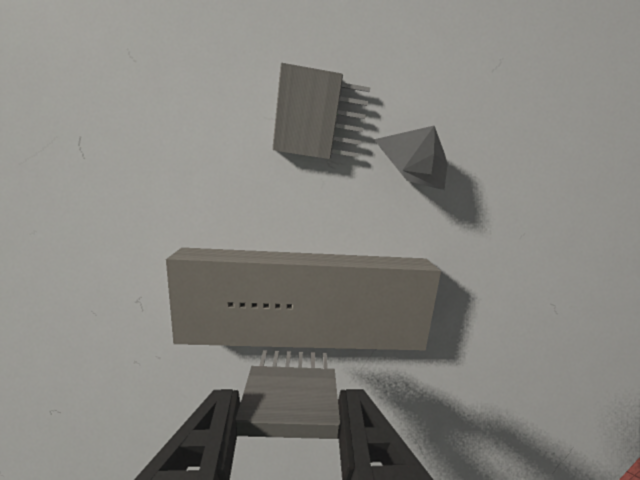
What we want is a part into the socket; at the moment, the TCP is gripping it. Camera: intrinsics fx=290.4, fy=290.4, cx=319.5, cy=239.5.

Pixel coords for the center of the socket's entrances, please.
[260, 305]

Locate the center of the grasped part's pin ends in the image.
[294, 353]

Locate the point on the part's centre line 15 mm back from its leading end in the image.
[291, 394]

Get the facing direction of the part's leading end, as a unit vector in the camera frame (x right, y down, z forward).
[-0.02, -0.29, 0.96]

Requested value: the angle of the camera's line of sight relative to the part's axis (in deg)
39

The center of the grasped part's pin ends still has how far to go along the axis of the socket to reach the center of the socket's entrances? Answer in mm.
6.6 mm

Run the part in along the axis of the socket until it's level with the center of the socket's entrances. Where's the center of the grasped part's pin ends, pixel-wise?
[295, 339]

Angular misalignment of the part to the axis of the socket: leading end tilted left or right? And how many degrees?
2° right

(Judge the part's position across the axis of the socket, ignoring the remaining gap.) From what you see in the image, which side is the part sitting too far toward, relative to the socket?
The right

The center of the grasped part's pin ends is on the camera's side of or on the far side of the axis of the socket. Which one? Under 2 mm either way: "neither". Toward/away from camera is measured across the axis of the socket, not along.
far side

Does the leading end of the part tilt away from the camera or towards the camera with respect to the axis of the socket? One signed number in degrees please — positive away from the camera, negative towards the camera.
-1
